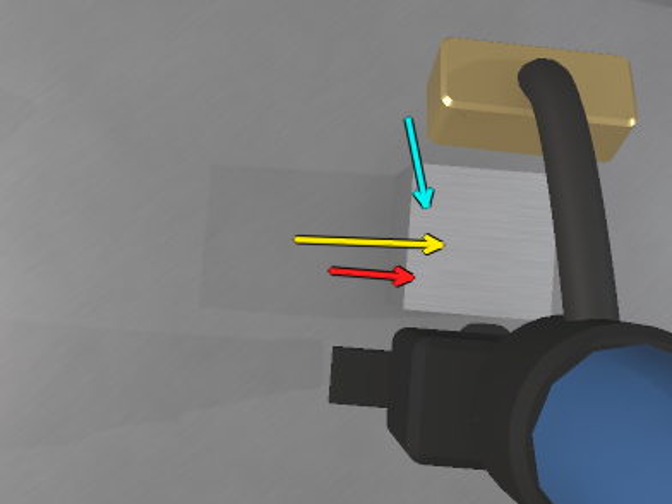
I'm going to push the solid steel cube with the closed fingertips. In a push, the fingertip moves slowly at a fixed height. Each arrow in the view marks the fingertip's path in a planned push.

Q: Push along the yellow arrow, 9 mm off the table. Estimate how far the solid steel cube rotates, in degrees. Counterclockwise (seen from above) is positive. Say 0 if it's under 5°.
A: 0
